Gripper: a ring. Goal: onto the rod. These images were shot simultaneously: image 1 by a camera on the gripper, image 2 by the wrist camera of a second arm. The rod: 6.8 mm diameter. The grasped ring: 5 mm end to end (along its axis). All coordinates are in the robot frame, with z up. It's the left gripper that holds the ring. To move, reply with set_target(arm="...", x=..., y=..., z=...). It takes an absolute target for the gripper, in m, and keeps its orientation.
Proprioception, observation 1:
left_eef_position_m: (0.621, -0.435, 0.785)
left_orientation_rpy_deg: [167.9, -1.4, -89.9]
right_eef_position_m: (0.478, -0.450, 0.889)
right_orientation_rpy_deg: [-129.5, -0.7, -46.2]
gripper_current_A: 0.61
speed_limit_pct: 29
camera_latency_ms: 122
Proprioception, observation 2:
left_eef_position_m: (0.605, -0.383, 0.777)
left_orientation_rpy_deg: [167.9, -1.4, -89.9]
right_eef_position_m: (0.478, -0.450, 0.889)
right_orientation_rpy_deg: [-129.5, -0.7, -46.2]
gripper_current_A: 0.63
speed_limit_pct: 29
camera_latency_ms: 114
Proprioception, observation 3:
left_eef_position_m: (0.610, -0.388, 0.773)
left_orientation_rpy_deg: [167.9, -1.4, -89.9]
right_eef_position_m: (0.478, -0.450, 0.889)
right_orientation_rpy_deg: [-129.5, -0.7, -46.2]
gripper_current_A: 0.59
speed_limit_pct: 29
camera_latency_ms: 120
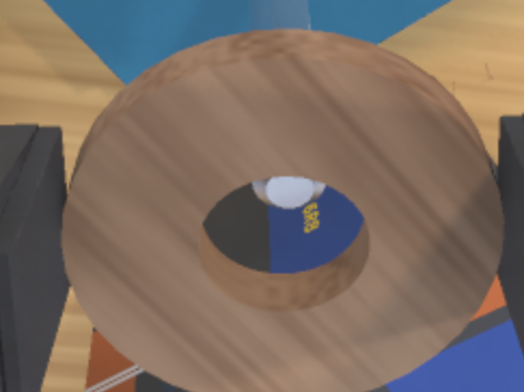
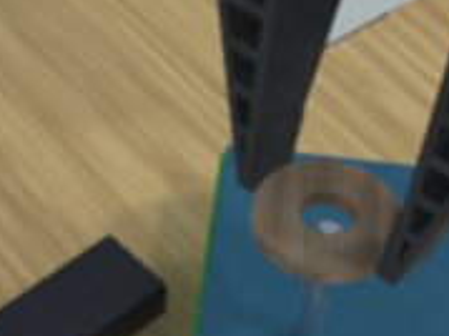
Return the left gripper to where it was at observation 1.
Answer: set_target(arm="left", x=0.621, y=-0.435, z=0.785)
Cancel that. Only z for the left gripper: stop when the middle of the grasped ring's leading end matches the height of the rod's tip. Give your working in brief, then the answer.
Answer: Now at (0.610, -0.388, 0.773)
Move by (0.000, 0.000, -0.001)
x: 0.610 + 0.000 = 0.610
y: -0.388 + 0.000 = -0.388
z: 0.773 - 0.001 = 0.772
=> set_target(arm="left", x=0.610, y=-0.388, z=0.772)
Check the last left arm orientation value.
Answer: [167.9, -1.4, -89.9]
